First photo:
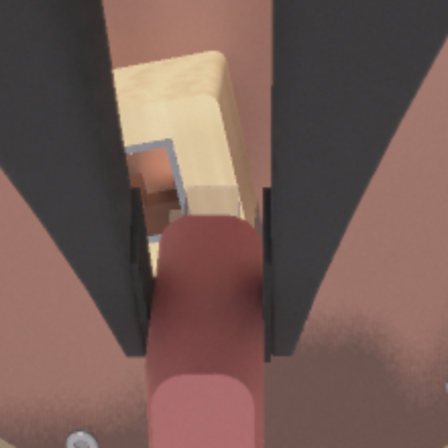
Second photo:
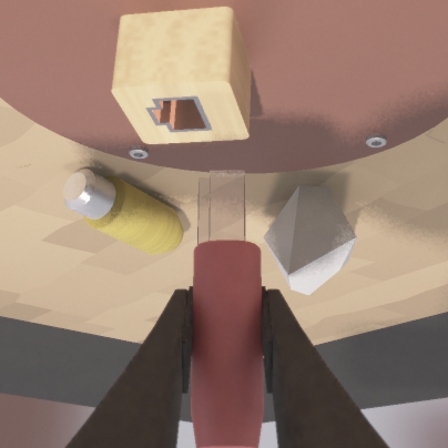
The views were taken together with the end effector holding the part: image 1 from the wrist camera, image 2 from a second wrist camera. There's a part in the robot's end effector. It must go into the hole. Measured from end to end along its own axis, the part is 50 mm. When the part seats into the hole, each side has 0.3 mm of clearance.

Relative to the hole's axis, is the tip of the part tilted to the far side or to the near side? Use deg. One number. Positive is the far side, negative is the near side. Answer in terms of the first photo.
1

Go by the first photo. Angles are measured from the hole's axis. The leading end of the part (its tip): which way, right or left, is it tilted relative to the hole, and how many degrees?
Left, 2°

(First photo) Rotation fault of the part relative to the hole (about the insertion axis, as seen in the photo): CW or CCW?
CW

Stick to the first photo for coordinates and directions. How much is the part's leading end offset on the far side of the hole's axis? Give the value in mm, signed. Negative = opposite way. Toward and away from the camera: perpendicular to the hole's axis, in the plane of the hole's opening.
-4.6

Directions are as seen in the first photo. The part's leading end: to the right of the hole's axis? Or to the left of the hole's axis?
Right

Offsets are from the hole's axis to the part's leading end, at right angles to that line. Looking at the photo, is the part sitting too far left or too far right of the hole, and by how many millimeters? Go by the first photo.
Too far right, 9.0 mm
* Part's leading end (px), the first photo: [214, 227]
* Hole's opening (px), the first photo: [150, 193]
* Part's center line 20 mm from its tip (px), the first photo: [210, 300]
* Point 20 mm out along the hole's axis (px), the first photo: [135, 259]
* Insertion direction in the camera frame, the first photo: [0.03, -0.59, 0.81]
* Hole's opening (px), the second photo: [183, 114]
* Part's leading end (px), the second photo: [227, 182]
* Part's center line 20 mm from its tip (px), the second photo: [227, 281]
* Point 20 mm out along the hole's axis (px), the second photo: [176, 205]
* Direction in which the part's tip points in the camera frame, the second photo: [0.00, -0.90, 0.43]
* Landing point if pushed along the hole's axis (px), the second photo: [230, 110]
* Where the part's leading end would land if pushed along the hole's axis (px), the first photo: [221, 177]

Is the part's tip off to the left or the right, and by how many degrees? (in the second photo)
The left, 3°

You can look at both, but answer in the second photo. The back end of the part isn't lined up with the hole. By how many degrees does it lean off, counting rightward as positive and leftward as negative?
+3°
